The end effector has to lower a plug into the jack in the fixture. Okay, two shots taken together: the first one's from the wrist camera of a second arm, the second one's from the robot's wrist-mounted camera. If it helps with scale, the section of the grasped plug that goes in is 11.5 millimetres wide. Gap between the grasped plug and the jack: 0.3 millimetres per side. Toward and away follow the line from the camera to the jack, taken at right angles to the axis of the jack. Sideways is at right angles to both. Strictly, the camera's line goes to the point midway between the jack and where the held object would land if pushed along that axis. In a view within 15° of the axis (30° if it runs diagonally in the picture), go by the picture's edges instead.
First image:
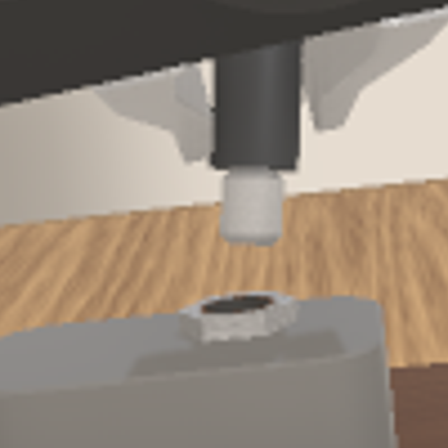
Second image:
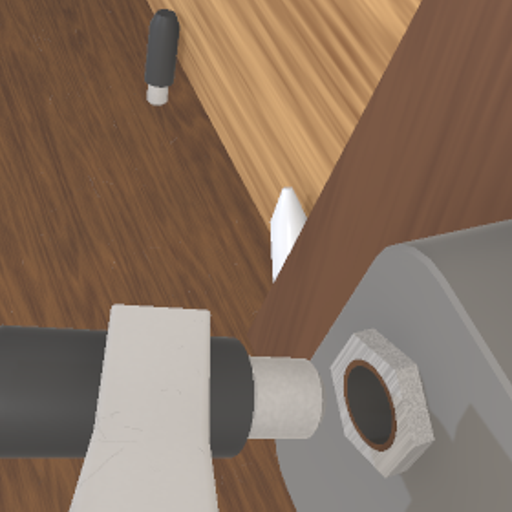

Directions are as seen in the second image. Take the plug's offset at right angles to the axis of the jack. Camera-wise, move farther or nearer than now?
Farther

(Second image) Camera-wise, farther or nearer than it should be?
Nearer
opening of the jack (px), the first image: (237, 304)
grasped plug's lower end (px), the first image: (250, 244)
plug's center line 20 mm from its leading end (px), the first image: (255, 137)
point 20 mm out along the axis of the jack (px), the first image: (225, 198)
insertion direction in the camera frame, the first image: [0.09, 0.99, 0.12]
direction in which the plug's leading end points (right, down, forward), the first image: [-0.03, 0.99, -0.10]
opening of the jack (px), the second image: (368, 404)
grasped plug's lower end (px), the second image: (312, 398)
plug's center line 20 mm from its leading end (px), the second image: (191, 395)
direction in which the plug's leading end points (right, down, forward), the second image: [0.92, 0.15, 0.37]
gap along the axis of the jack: 11 mm
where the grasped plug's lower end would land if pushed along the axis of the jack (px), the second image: (370, 381)
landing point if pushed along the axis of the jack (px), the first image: (256, 300)
